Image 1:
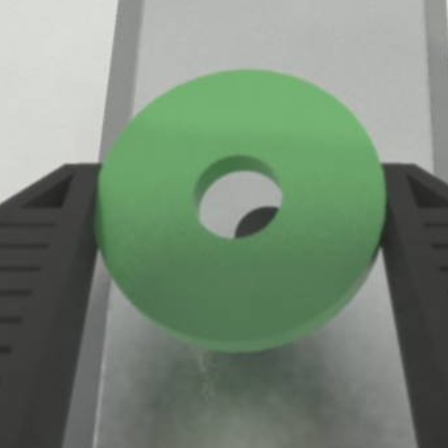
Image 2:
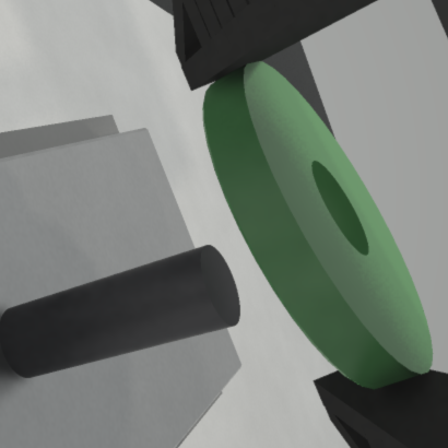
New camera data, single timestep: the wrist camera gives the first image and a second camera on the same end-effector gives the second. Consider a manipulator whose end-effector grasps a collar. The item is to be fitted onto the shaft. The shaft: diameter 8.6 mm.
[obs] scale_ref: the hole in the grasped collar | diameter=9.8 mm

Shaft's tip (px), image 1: [269, 239]
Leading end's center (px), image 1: [242, 211]
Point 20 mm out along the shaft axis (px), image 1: [274, 170]
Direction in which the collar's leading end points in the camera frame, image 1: [0.13, 0.48, 0.87]
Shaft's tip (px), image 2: [221, 284]
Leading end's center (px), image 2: [297, 227]
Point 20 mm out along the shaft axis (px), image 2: [433, 223]
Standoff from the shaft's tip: 9.2 mm
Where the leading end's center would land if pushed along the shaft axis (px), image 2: [208, 254]
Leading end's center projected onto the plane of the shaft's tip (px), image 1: [242, 239]

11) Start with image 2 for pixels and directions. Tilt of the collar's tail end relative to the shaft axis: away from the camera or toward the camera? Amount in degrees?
Toward, 1°

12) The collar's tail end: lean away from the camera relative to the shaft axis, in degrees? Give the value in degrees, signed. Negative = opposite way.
-1

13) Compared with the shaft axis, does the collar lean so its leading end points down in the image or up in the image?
Down

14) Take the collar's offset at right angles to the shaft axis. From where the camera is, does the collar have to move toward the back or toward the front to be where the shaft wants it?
back
